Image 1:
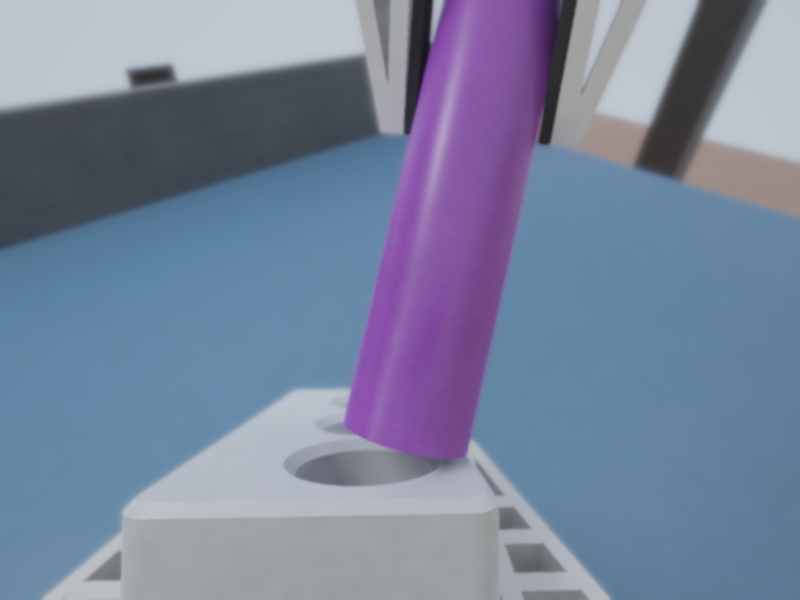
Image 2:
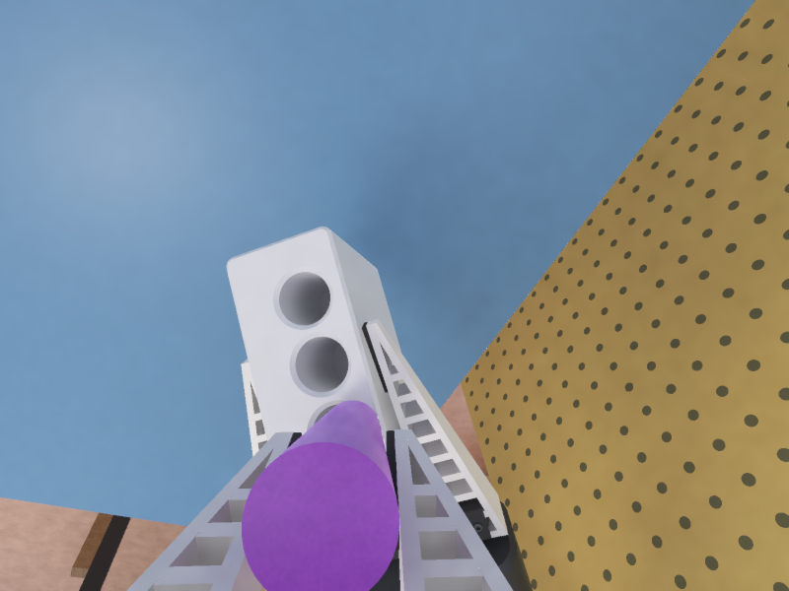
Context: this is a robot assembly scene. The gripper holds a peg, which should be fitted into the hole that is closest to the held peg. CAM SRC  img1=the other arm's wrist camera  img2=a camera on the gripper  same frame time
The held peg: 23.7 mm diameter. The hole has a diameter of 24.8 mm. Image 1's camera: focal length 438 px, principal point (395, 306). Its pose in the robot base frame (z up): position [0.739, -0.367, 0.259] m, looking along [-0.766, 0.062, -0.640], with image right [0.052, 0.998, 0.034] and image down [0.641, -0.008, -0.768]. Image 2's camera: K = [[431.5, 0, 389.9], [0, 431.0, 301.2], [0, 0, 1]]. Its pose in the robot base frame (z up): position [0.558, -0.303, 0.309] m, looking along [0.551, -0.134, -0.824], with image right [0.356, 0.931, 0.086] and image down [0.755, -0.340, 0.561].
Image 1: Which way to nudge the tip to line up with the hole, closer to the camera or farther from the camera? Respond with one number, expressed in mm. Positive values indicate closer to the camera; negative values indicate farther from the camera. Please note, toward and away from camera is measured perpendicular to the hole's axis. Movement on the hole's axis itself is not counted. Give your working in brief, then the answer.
Image 1: tip at (404, 435), hole at (364, 457)
Image 2: tip at (351, 428), hole at (338, 434)
Let g be the gap along the axis, d the offset away from image 1's camera, and s the offset to the right in image 1
s ≈ 7.6 mm
In image 1 it looks 3.8 mm out along the axis: 0.96 g + 0.28 d - 0.01 s = 3.8
In image 2 it looks 1.3 mm across the axis (down is positive): -0.95 d + 0.3 s = 1.3
Solving: g = 3.7 mm, d = 1.0 mm
Answer: 1.0
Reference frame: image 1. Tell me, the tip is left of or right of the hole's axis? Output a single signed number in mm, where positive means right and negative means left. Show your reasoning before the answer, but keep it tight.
Tip at (404, 435), hole at (364, 457)
Gap along the axis ≈ 3.7 mm
Pushed straight in, it lands at (405, 455)
Its miss has a component of 41.0 px right
Scale that way ≈ 5.42 px/mm
Offset = 41.0 / 5.42 = 7.6 mm
Answer: 7.6
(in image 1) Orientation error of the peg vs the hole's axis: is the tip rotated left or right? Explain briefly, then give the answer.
Tip at (404, 435)
50 mm back along its center line: (463, 178)
If it were straight, that would be at (401, 171)
The difference has a component of 61.2 px right
At about 5.18 px/mm, that's 61.2 / 5.18 = 11.8 mm
Its rear end leans asin(11.8 / 50) = 14° that way, so its tip points left
Answer: Left
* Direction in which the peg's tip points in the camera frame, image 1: [-0.23, 0.97, -0.05]
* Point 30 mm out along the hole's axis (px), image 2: (313, 451)
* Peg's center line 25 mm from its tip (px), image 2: (349, 437)
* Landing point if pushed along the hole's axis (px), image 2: (354, 427)
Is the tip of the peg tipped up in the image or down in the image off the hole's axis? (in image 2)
Down
